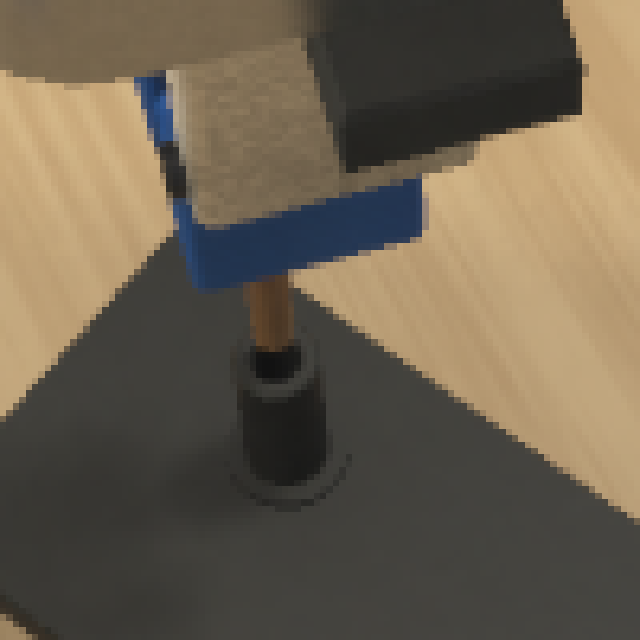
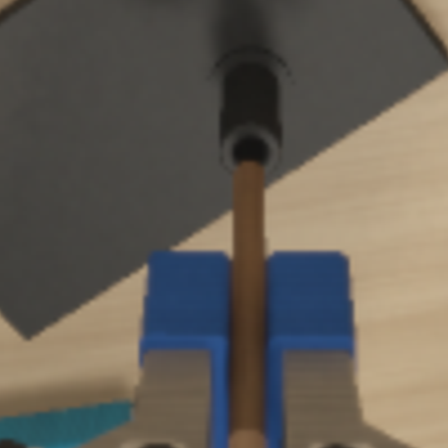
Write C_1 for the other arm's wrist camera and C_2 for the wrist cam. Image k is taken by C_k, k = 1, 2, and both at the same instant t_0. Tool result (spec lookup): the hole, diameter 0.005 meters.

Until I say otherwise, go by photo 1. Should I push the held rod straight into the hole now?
Yes. It's lined up and straight, so guide it straight in.
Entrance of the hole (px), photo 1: (275, 357)
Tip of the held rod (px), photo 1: (273, 331)
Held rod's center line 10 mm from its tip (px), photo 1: (268, 285)
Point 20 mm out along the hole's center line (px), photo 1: (263, 265)
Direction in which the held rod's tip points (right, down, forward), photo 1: [0.01, 0.40, 0.92]
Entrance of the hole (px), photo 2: (250, 153)
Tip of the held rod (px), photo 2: (249, 174)
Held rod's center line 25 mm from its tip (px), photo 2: (248, 267)
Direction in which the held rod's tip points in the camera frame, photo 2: [-0.01, -0.42, 0.91]
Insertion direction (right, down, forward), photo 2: [-0.01, -0.42, 0.91]
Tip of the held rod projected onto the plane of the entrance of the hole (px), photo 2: (249, 154)
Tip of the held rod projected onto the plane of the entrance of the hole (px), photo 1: (277, 359)
